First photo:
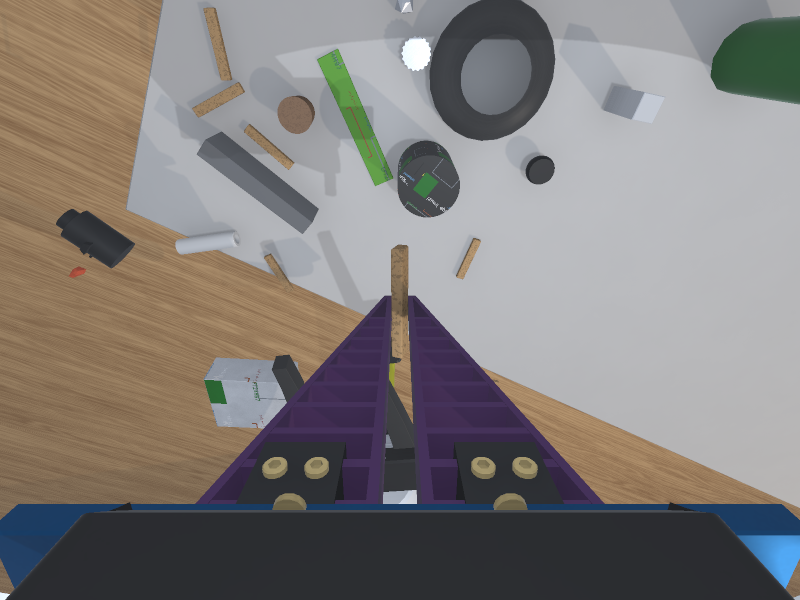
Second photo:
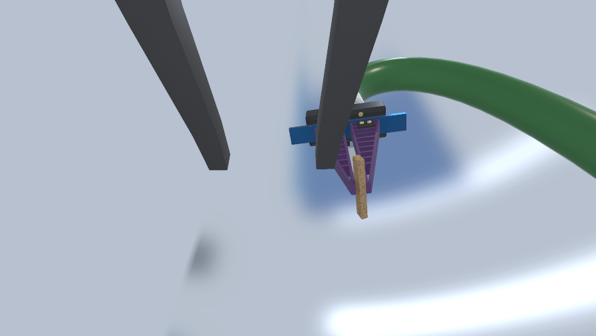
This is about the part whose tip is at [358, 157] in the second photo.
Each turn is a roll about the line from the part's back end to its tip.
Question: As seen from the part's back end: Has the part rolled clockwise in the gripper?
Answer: yes

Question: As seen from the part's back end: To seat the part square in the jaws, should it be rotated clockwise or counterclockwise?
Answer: counterclockwise

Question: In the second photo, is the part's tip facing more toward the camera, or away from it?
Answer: toward

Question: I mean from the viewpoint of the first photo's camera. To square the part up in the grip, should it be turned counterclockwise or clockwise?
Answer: counterclockwise
